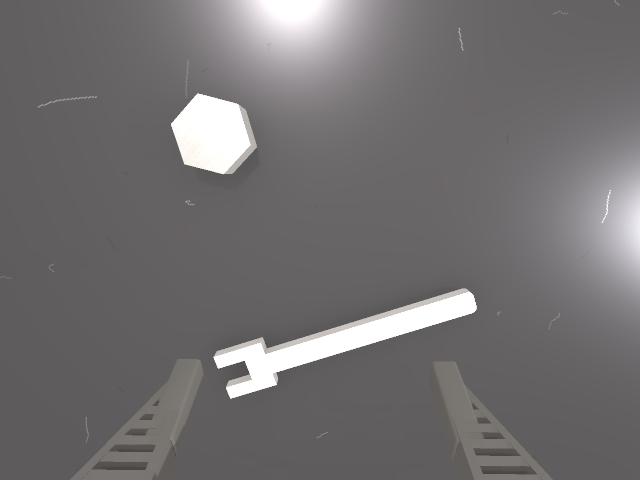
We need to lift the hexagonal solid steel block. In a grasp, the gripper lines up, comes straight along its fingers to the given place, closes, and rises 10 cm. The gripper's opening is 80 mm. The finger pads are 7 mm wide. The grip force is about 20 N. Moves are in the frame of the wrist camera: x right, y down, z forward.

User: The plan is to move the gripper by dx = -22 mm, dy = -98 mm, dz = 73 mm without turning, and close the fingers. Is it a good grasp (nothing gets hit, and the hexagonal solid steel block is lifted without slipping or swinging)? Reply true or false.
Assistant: false

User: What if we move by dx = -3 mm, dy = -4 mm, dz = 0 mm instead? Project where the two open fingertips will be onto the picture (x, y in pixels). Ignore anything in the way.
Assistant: (193, 356) and (420, 358)

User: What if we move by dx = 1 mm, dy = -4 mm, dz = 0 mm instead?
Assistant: (205, 355) and (431, 357)
